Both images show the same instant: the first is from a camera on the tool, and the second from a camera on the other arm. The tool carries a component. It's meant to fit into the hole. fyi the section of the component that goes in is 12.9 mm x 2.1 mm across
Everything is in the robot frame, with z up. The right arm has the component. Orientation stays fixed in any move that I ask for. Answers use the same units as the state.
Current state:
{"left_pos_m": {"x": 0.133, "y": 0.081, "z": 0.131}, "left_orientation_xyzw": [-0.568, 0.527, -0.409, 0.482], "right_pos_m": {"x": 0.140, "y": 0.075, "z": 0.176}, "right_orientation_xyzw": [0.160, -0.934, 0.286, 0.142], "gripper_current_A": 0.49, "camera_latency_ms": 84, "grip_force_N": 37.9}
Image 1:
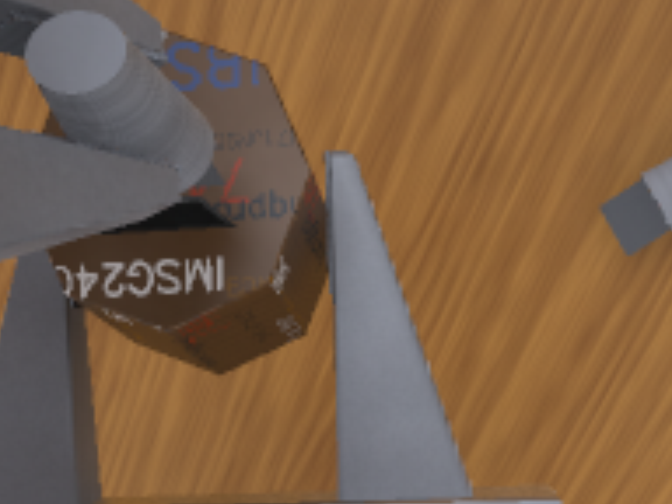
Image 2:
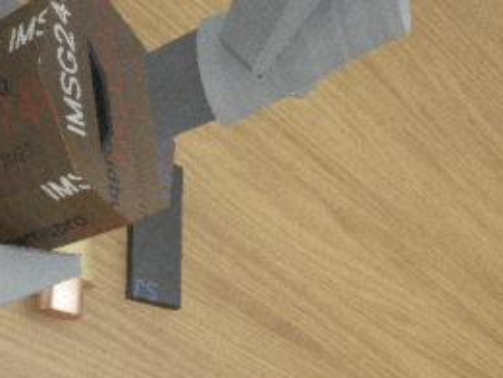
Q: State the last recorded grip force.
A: 37.9 N

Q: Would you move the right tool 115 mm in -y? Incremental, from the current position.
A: {"x": 0.000, "y": -0.115, "z": 0.000}
